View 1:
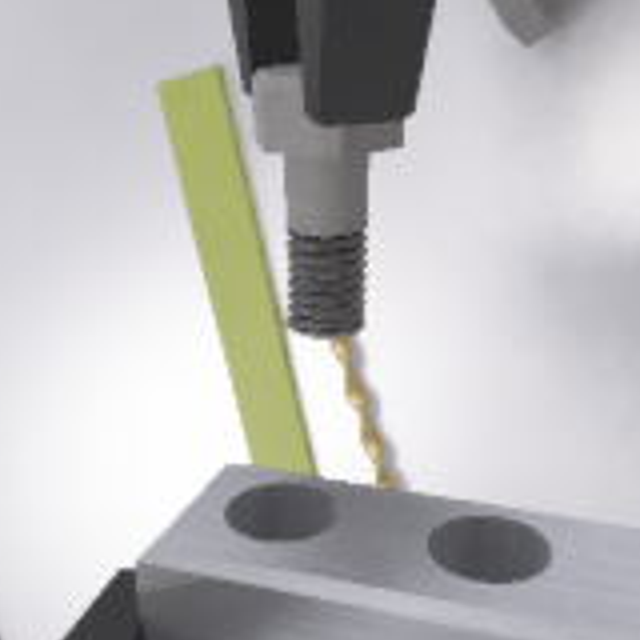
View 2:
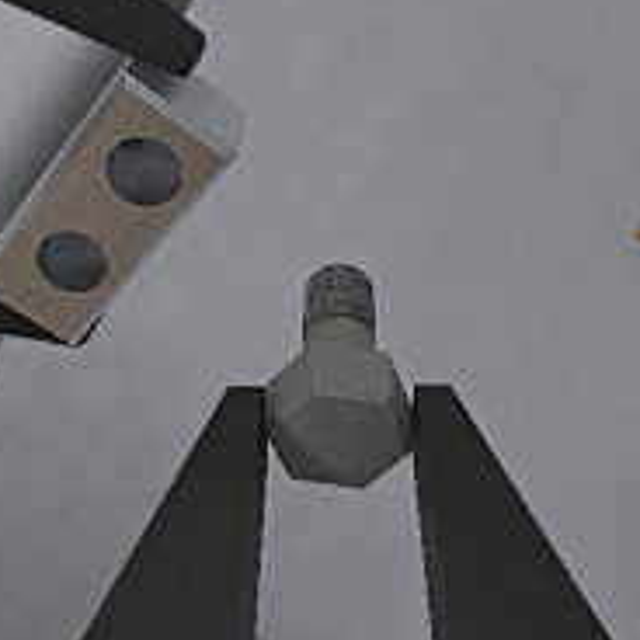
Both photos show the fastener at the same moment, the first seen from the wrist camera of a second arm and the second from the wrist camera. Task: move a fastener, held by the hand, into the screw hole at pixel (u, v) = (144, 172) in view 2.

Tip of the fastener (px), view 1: (326, 326)
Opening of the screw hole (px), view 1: (282, 511)
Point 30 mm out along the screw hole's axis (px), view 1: (274, 261)
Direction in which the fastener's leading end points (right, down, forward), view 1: [0.00, 0.91, 0.42]
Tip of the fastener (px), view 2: (339, 290)
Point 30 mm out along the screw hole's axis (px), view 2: (104, 269)
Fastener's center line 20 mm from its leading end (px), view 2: (339, 366)
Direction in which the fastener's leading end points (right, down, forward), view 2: [0.06, -0.52, 0.85]
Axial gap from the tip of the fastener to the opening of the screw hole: 9 mm
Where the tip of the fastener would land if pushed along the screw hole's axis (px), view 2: (339, 261)
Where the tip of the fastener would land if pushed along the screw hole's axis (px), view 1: (327, 381)
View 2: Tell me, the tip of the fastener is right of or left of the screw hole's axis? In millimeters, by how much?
37 mm right
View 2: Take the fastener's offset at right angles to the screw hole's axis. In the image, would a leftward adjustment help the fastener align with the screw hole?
Yes
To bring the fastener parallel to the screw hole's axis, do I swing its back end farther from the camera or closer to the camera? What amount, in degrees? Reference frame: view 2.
0°
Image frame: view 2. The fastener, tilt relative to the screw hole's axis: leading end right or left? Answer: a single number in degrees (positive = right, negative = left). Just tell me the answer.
+1
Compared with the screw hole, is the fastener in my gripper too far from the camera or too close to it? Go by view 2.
It's too far from the camera.
